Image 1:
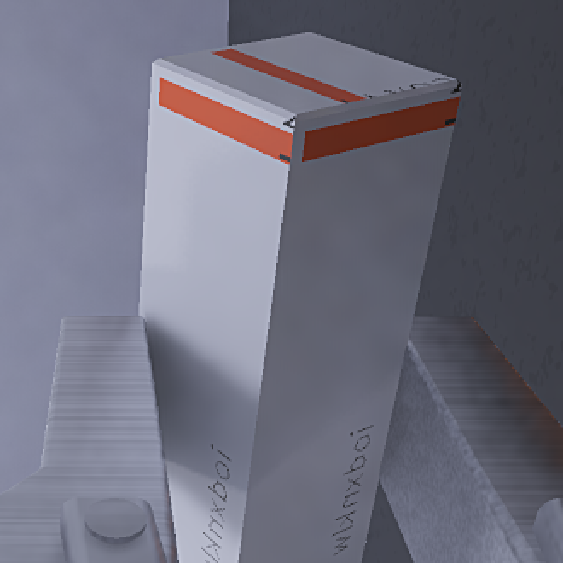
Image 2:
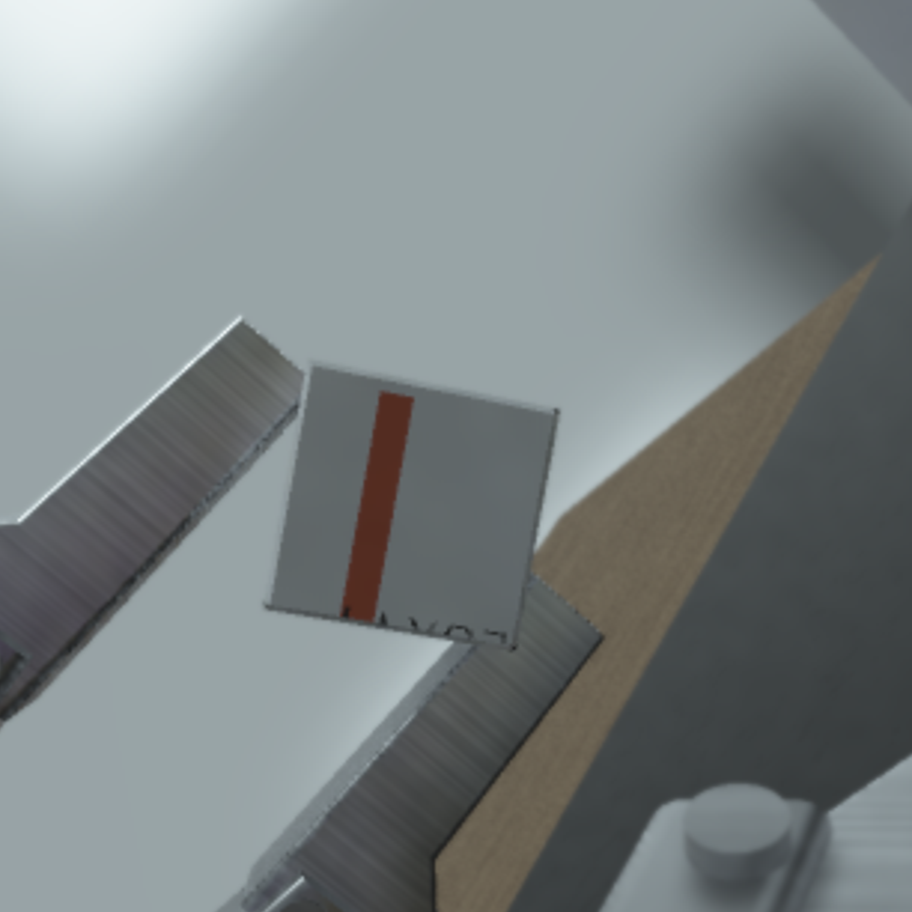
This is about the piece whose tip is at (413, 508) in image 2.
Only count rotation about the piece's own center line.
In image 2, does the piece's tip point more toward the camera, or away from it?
Toward
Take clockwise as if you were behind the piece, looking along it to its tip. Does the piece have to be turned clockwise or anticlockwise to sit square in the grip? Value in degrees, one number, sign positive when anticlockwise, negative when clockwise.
31.3
